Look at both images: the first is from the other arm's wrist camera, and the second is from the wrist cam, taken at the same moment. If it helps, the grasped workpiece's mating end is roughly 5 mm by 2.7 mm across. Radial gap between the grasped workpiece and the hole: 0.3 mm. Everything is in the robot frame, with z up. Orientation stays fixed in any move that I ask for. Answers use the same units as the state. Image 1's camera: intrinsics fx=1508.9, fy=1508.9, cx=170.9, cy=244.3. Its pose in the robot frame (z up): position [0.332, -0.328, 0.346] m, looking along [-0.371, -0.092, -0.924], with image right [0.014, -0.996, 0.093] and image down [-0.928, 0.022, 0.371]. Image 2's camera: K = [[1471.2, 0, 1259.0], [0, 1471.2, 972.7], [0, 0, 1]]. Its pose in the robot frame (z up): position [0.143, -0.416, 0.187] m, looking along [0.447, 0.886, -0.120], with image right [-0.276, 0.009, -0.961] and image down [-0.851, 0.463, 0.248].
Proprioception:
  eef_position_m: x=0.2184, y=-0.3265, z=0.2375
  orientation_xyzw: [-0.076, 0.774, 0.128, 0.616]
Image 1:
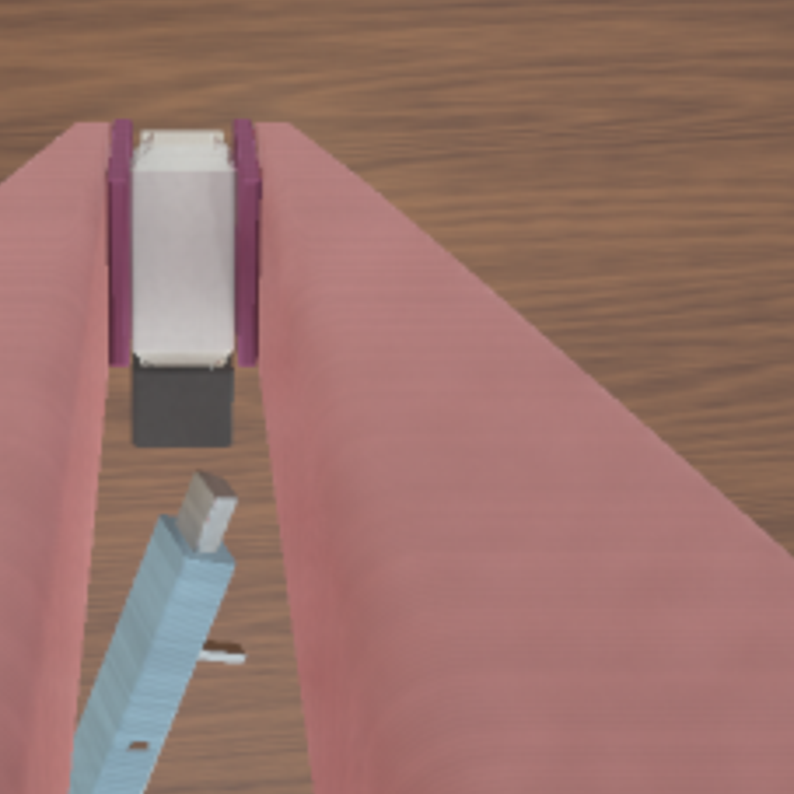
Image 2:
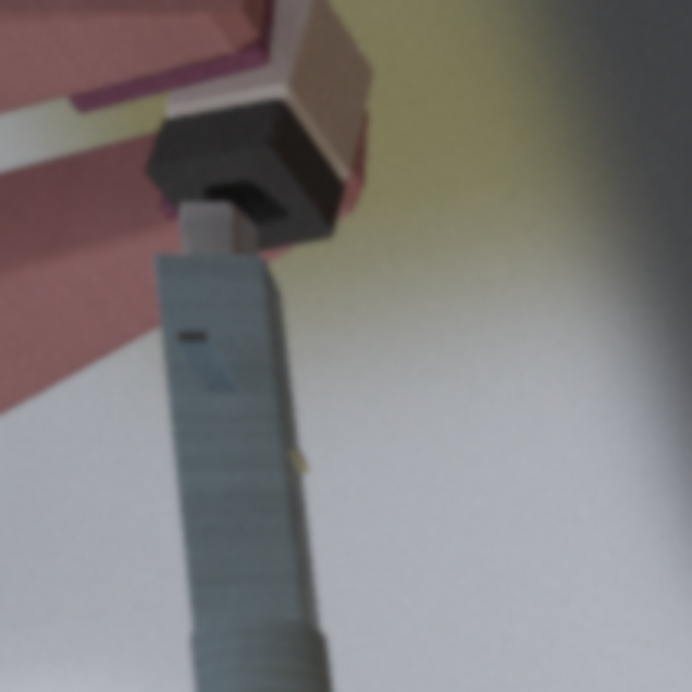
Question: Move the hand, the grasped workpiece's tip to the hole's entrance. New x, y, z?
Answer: x=0.2243, y=-0.3233, z=0.2374

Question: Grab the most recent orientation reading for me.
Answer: [-0.076, 0.774, 0.128, 0.616]
